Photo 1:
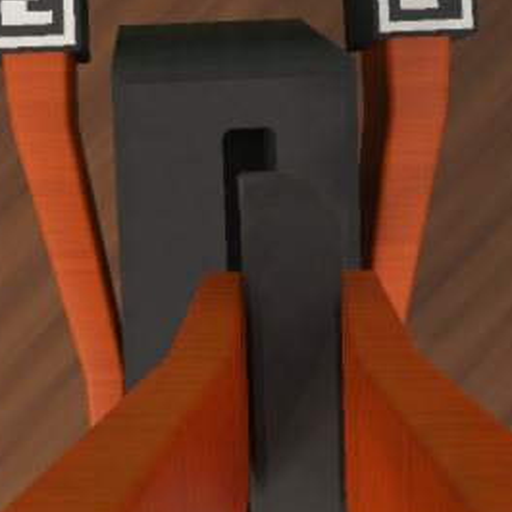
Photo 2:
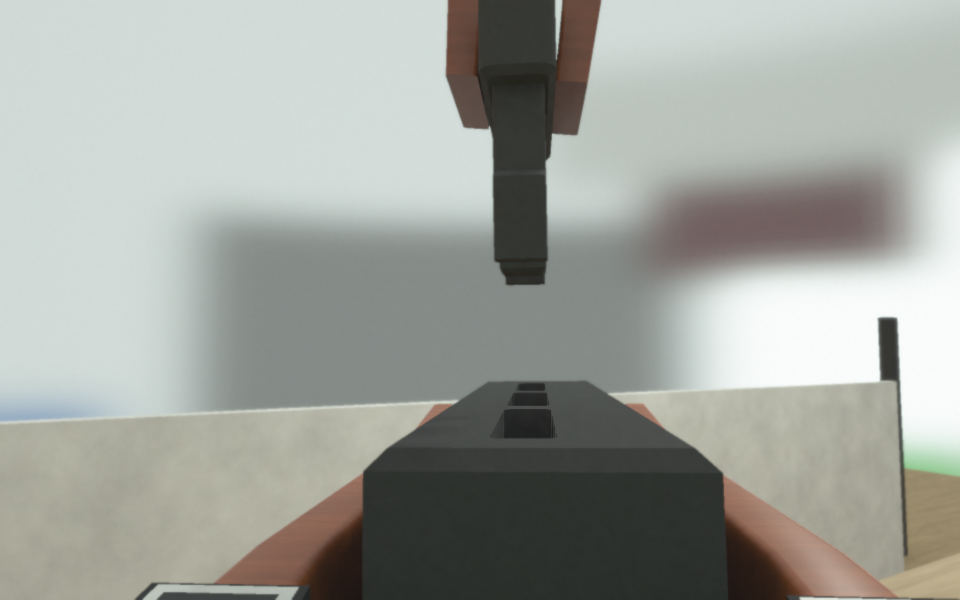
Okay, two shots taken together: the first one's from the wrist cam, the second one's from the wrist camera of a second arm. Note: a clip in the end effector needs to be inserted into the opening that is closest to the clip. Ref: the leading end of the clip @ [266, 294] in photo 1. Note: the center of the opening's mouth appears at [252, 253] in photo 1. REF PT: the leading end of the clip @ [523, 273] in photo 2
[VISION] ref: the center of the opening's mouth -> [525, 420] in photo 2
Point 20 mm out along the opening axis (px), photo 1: [265, 293]
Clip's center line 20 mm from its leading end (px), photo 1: [283, 344]
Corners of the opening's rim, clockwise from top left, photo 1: [221, 129], [275, 126], [283, 375], [230, 378]
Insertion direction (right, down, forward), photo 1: [-0.04, -0.12, 0.99]
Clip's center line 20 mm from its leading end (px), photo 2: [521, 144]
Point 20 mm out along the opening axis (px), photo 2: [523, 287]
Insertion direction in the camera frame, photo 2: [0.01, 1.00, -0.08]
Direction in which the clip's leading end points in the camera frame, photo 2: [0.01, 1.00, -0.08]
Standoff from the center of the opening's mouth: 22.0 mm
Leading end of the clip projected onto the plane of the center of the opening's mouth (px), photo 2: [525, 421]
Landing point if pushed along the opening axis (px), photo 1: [252, 250]
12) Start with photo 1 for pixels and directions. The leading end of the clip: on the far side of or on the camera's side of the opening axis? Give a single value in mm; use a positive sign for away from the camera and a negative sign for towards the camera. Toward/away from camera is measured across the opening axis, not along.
-0.5
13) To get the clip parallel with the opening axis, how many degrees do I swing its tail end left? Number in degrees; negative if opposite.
0.0
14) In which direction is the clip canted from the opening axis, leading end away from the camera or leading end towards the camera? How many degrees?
0.0°
